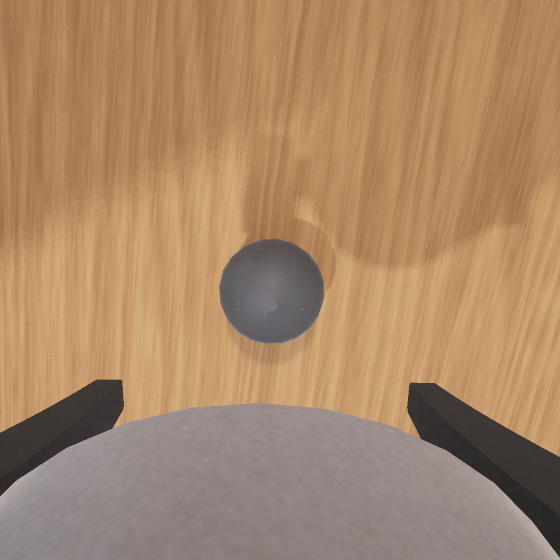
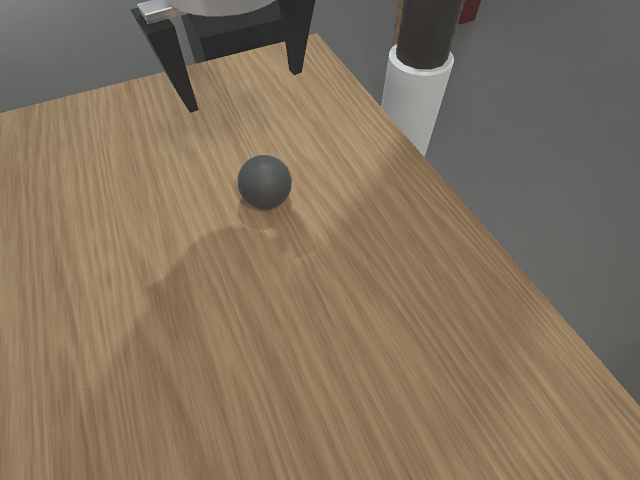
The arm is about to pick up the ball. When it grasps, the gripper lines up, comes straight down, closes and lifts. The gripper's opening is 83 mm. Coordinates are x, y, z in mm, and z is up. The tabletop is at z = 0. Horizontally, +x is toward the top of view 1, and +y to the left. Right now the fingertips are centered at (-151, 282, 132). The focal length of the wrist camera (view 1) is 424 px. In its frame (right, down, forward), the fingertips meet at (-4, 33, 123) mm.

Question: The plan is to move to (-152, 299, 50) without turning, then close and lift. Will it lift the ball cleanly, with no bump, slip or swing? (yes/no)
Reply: no

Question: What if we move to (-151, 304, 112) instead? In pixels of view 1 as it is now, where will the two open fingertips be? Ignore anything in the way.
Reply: (78, 364) and (325, 366)

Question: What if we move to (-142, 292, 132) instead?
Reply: (87, 362) and (378, 365)

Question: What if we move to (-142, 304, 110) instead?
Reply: (78, 337) and (325, 340)

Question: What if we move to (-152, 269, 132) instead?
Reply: (170, 396) and (453, 399)
